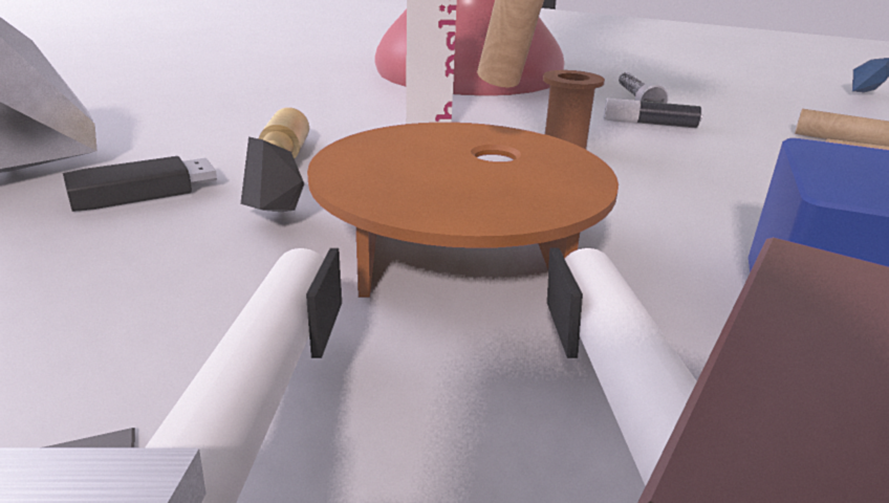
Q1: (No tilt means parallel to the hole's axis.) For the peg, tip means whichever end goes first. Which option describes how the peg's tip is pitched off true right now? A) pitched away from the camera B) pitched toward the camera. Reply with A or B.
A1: A

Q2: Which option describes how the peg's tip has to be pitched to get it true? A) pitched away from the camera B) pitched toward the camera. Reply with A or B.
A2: B

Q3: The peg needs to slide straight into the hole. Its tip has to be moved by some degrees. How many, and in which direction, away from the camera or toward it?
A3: 12 degrees, toward the camera.

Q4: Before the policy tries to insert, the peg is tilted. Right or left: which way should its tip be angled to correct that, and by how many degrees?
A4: Right, 10 degrees

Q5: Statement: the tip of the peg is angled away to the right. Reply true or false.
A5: false

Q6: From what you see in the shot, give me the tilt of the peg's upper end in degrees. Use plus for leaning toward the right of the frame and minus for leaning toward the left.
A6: 10°

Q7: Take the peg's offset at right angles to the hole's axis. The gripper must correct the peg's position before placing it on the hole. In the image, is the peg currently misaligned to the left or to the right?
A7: To the left

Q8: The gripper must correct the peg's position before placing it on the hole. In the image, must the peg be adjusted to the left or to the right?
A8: To the right

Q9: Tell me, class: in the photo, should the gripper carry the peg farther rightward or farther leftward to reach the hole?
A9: It should carry it farther rightward.
